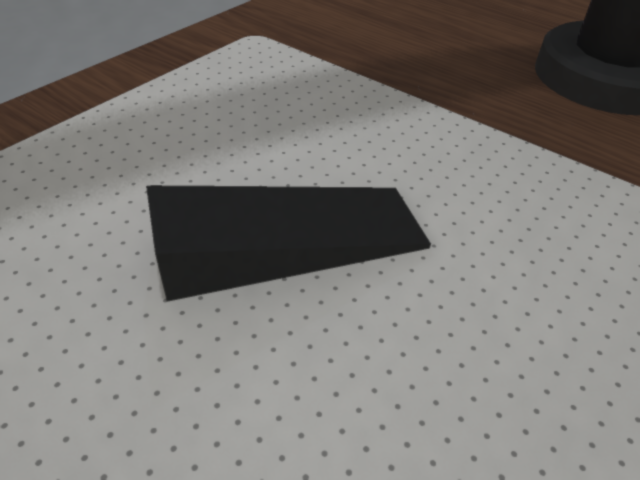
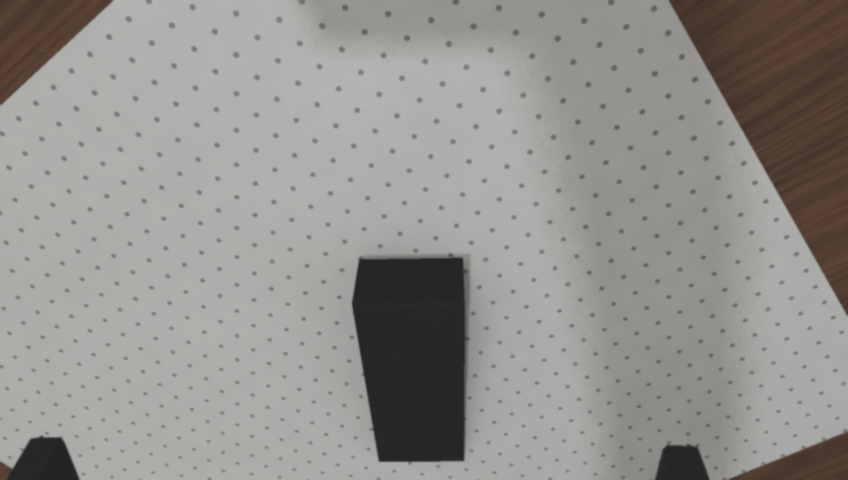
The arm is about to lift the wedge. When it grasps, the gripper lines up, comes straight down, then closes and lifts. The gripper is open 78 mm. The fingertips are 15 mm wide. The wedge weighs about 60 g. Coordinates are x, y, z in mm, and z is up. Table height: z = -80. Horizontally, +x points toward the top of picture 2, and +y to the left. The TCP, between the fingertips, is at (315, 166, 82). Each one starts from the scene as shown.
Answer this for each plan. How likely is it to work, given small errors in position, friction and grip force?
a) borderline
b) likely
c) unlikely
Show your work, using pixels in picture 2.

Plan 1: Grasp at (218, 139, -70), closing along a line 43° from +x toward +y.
Open fingertips: (413, 251) and (547, 370)
Their height above the table: 10 mm
Way in: clear.
The fingers overlap it by 17 mm from their tips.
They meet a corner or a slope.
That's too steep for friction to hold.
Answer: c

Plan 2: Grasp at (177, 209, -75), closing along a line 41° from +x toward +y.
Open fingertips: (239, 325) and (374, 429)
Their height above the table: 5 mm
Way in: a finger hits the wedge at (385, 430).
Answer: c

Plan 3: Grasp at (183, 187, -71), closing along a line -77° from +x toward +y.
Open fingertips: (270, 389) and (454, 361)
Their height above the table: 9 mm
Way in: a finger hits the wedge at (460, 364).
Answer: c

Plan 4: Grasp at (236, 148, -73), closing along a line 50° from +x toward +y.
Open fingertips: (376, 212) and (534, 323)
Their height above the table: 7 mm
Way in: clear.
The fingers overlap it by 20 mm from their tips.
They meet a corner or a slope.
That's too steep for friction to hold.
Answer: c

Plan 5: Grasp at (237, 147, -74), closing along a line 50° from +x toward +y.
Open fingertips: (378, 208) and (536, 320)
Their height above the table: 6 mm
Way in: clear.
The fingers overlap it by 21 mm from their tips.
They meet a corner or a slope.
That's too steep for friction to hold.
Answer: c
